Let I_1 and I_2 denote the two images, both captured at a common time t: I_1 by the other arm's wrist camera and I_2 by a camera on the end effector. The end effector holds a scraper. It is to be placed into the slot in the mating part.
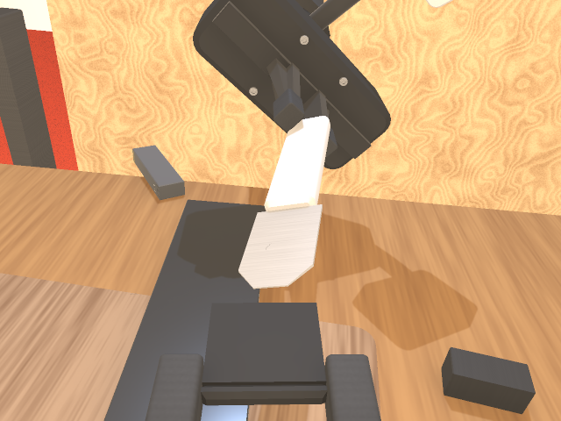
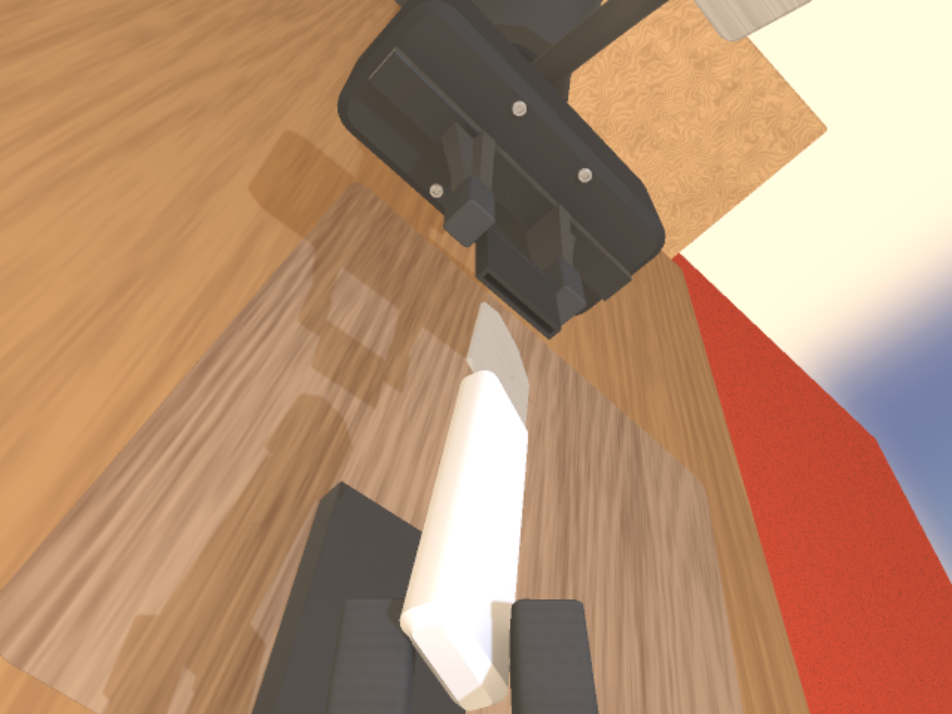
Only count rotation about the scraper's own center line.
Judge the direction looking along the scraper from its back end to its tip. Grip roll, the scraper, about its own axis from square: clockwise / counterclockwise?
counterclockwise
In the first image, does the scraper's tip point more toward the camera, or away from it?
toward
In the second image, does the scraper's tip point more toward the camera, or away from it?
away
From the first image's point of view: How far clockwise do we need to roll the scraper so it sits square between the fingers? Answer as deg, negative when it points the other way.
-28
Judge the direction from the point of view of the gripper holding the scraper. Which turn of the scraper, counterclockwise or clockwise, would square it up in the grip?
clockwise
